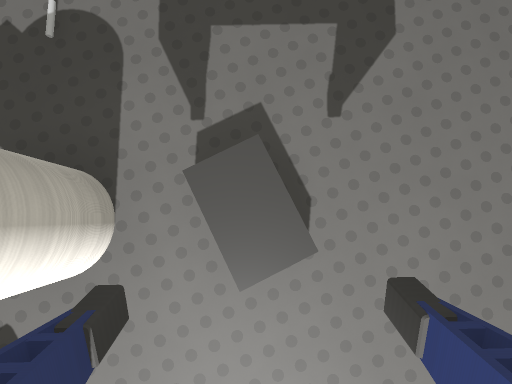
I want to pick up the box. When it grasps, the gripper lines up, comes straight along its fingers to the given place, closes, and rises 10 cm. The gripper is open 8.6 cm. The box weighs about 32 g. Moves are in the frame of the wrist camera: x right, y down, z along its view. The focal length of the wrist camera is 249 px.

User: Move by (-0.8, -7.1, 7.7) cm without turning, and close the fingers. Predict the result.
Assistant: It slips out as the fingers close.

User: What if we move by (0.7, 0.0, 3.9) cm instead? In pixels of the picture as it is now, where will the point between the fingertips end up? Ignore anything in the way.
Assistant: (271, 264)

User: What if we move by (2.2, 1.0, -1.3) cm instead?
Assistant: (333, 353)

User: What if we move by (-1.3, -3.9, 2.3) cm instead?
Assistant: (225, 184)
